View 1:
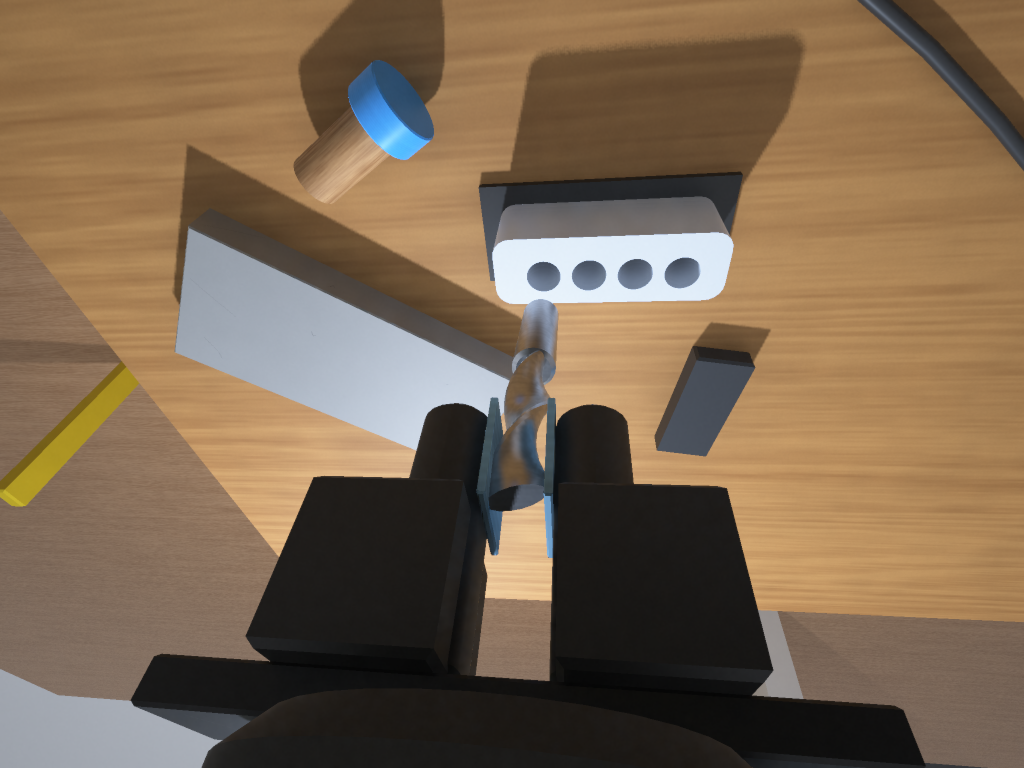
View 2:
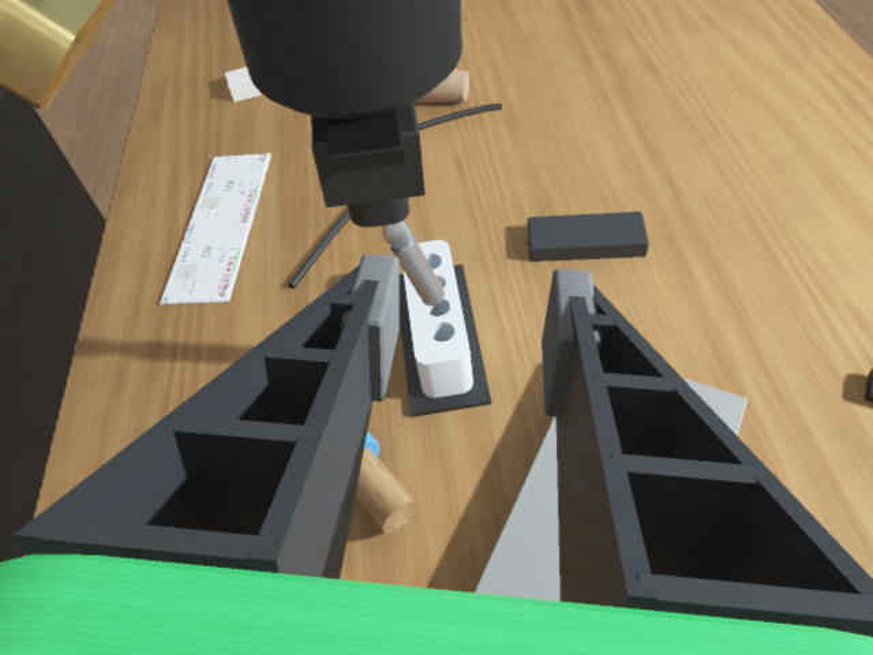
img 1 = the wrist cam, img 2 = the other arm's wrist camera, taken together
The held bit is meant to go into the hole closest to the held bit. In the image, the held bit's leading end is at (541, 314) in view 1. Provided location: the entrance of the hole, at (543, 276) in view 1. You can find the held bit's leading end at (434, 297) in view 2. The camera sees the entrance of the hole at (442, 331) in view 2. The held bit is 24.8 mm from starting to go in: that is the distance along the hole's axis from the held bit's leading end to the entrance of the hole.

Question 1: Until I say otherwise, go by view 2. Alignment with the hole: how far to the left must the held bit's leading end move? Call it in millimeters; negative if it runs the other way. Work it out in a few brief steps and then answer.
Leading end at (434, 297), hole at (442, 331)
Gap along the axis ≈ 24.8 mm
Pushed straight in, it lands at (439, 332)
Its miss has a component of 2.8 px to the left
Scale that way ≈ 2.12 px/mm
Offset = 2.8 / 2.12 = 1.3 mm
Answer: -1.3
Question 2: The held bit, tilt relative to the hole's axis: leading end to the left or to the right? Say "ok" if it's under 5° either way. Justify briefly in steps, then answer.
Leading end at (434, 297)
30 mm back along its center line: (408, 254)
If it were straight, that would be at (426, 249)
The difference has a component of 18.0 px to the left
At about 2.43 px/mm, that's 18.0 / 2.43 = 7.4 mm
Its rear end leans asin(7.4 / 30) = 14° that way, so its leading end points to the right
Answer: Right
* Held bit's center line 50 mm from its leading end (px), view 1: (530, 393)
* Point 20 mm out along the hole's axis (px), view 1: (541, 309)
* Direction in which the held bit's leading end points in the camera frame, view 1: [0.10, -0.47, 0.87]
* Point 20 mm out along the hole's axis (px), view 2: (438, 304)
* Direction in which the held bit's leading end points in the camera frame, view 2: [0.34, 0.57, 0.75]
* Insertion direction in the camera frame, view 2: [0.10, 0.62, 0.78]
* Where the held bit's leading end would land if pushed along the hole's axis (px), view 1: (544, 273)
